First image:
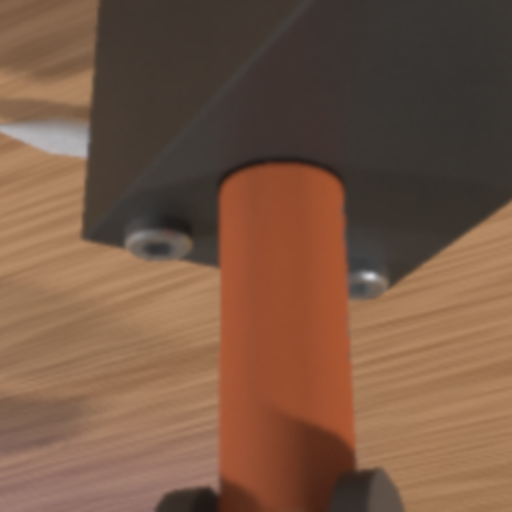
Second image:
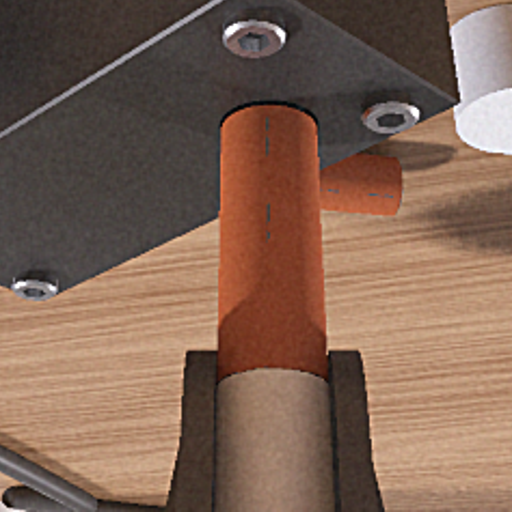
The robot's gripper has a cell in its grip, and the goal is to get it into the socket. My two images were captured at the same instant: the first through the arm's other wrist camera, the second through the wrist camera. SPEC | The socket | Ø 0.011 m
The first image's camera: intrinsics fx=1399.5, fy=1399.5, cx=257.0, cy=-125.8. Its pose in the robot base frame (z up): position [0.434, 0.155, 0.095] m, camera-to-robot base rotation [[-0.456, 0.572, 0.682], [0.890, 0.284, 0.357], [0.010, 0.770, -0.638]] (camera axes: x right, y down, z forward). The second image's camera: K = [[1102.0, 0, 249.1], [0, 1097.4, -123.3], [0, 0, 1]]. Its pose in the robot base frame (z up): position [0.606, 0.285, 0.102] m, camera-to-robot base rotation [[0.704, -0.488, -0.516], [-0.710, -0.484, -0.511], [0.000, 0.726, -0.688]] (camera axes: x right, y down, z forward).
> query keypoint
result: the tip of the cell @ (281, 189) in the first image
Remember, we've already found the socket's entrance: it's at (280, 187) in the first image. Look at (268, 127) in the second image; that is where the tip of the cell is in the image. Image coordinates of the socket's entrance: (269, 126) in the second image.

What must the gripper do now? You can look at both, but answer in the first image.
It's lined up and straight, so push it straight in.
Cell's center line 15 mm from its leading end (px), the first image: (285, 361)
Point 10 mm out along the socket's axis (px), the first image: (283, 298)
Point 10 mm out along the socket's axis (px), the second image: (270, 210)
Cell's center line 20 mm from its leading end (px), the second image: (271, 307)
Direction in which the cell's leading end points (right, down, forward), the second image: [0.00, -0.73, 0.69]
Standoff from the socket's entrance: 0 mm
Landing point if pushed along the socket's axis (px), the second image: (268, 126)
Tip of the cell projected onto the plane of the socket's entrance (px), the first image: (281, 187)
